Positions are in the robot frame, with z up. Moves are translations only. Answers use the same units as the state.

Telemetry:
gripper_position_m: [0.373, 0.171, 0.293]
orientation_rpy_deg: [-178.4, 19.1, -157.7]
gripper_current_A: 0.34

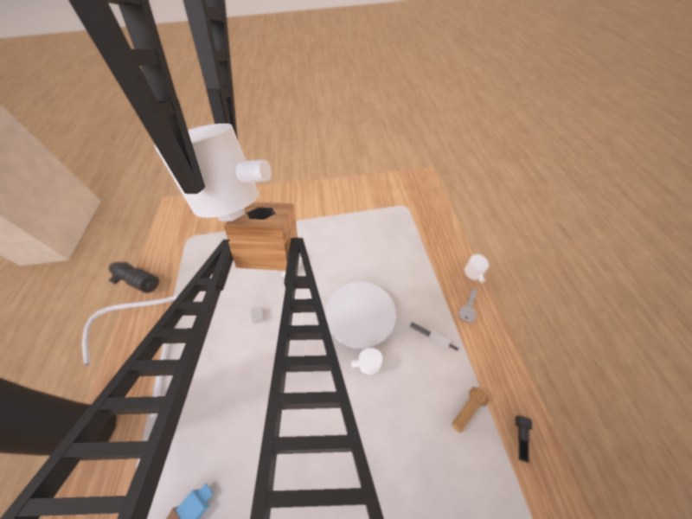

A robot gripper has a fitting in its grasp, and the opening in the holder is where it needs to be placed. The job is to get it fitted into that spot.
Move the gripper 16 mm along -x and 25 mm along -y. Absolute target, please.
[0.357, 0.146, 0.293]
